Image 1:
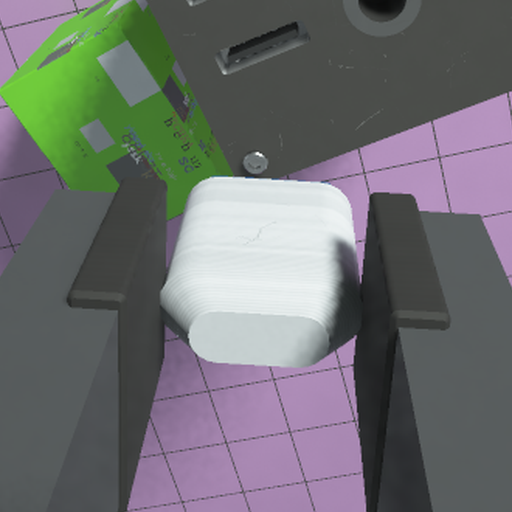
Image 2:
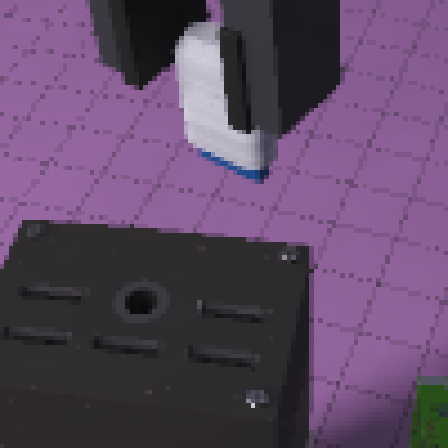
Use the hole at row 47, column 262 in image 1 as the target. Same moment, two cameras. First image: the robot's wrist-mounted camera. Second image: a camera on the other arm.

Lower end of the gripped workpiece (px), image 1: (270, 191)
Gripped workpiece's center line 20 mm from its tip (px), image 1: (265, 257)
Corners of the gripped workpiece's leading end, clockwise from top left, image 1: (210, 174), (331, 182), (329, 208), (209, 201)
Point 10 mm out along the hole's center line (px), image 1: (259, 64)
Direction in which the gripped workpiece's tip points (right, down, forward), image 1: [0.02, -0.32, 0.95]
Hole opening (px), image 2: (233, 312)
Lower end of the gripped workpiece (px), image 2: (234, 164)
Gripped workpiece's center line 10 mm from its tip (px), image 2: (230, 133)
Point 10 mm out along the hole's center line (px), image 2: (232, 286)
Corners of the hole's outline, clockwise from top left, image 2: (200, 301), (271, 309), (267, 323), (196, 314)
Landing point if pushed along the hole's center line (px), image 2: (241, 285)
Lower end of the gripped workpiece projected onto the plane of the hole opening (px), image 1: (280, 90)
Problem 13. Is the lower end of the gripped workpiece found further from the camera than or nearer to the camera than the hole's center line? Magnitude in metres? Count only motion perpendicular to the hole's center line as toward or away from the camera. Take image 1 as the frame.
0.0082 m further
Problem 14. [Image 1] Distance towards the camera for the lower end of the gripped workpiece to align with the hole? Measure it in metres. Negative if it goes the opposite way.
0.0082
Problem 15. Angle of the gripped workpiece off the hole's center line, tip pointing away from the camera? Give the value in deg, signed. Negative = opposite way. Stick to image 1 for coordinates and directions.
2.9
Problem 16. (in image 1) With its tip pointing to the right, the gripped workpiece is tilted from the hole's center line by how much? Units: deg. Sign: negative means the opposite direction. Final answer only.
-0.5
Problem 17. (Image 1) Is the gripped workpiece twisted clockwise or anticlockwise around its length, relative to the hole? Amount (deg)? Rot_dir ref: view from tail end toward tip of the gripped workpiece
26.7 degrees clockwise
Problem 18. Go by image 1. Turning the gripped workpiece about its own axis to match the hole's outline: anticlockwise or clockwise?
Anticlockwise
